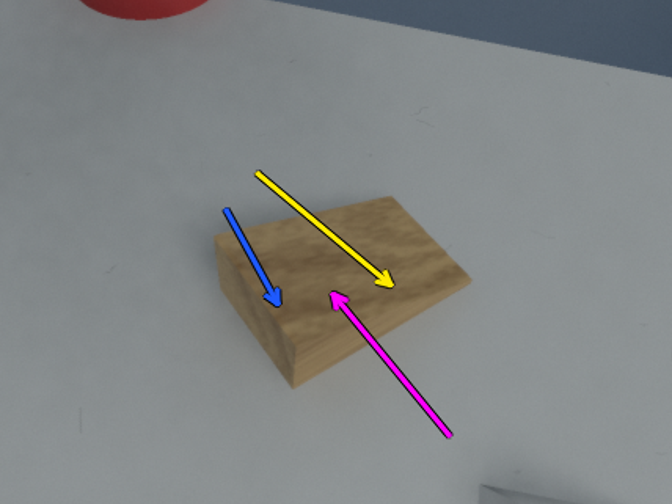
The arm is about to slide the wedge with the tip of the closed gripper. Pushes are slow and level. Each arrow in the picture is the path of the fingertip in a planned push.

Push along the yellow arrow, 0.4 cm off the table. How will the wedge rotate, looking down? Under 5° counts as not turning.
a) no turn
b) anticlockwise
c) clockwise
c
